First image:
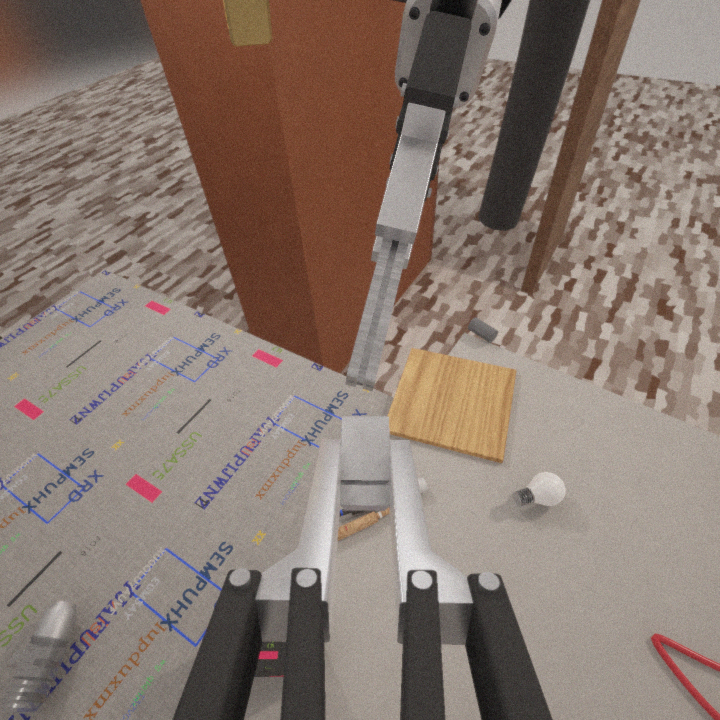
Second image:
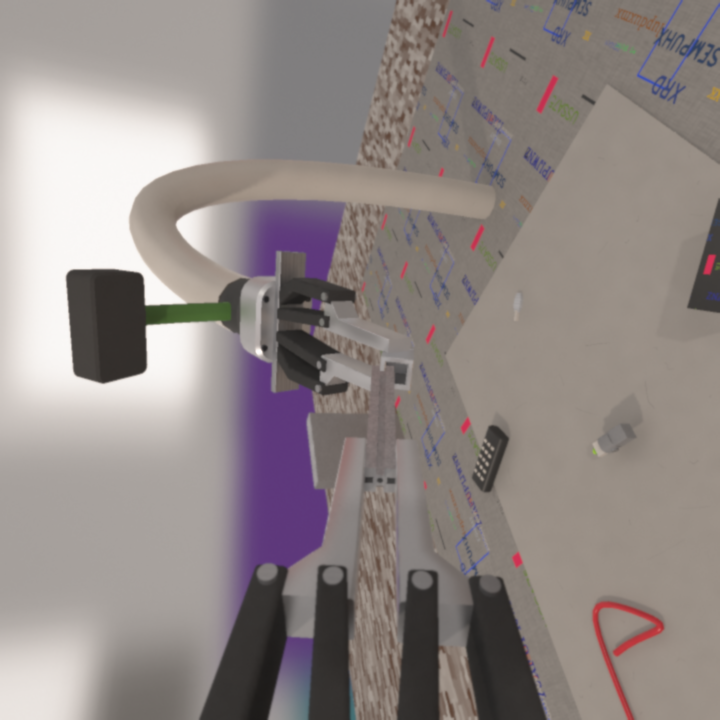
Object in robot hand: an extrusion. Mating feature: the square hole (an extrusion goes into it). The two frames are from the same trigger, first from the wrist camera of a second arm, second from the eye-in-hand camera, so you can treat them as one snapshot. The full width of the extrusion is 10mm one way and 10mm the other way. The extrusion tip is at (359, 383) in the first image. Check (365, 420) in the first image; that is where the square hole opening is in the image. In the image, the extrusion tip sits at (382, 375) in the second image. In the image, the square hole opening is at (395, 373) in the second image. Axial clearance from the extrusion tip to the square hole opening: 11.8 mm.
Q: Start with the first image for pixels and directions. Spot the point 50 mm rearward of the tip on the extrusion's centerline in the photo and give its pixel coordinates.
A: (389, 266)
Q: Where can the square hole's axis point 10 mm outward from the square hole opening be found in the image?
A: (365, 392)
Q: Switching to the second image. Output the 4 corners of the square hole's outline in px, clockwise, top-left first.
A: (386, 362), (407, 364), (405, 385), (384, 382)
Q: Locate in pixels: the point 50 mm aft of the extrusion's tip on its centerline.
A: (381, 442)
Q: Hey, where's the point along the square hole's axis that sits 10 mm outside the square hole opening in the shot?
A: (394, 379)
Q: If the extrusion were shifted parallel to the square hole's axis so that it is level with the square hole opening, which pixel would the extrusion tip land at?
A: (384, 368)
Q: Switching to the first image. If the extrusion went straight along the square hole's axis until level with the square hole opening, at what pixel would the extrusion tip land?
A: (359, 416)
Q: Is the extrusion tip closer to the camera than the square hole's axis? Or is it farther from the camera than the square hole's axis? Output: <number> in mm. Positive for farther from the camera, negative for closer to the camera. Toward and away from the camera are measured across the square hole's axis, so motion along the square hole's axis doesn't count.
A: -5.7
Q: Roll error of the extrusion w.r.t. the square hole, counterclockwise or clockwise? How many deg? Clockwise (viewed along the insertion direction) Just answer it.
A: counterclockwise, 4 deg
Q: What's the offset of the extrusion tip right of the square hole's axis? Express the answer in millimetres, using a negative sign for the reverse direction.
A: -2.2
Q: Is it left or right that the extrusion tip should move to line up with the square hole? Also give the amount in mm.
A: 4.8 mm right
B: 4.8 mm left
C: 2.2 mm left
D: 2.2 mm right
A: D
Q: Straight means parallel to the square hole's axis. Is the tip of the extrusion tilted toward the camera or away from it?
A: toward
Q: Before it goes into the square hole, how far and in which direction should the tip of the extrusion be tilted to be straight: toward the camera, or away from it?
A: 4° away from the camera
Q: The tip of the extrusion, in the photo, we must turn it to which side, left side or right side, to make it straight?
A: right
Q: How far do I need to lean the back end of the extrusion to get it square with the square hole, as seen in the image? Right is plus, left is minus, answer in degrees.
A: -13°
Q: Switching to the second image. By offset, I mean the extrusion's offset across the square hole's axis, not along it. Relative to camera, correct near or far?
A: Far
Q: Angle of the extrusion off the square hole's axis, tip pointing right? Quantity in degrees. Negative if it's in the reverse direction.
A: -5
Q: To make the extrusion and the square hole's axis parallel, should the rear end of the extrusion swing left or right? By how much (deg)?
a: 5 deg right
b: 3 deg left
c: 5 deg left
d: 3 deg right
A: c
